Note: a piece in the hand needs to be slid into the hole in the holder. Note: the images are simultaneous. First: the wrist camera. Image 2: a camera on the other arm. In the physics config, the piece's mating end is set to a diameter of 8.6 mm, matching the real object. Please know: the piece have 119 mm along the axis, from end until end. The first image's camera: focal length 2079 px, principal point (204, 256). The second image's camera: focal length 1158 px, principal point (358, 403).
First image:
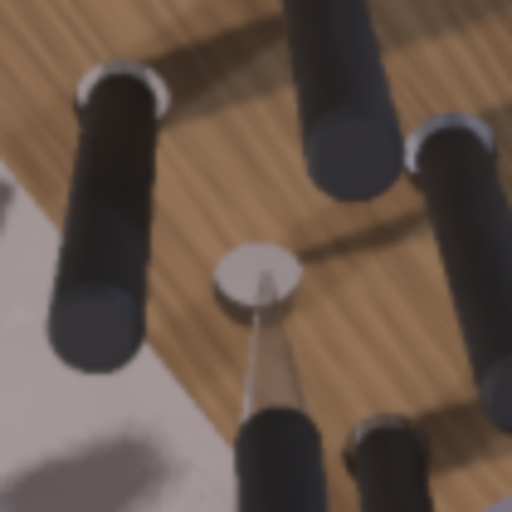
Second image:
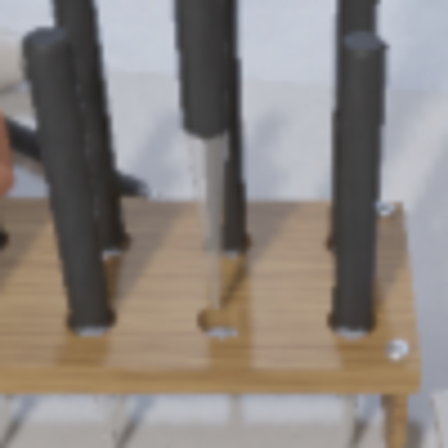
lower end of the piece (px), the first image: (265, 276)
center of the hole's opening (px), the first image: (259, 285)
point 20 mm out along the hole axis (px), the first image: (262, 348)
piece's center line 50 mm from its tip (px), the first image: (278, 451)
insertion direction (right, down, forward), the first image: [0.00, -0.38, 0.93]
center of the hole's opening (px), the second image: (222, 320)
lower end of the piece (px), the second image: (216, 307)
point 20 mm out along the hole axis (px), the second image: (218, 251)
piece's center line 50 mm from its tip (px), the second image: (204, 119)
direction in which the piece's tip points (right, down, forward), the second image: [-0.04, 0.72, 0.69]
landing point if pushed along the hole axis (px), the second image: (216, 314)
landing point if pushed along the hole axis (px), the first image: (265, 269)

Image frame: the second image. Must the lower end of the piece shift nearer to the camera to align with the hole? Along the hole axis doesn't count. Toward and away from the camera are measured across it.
yes

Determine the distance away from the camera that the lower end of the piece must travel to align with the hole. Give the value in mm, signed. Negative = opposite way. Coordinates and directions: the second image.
-2
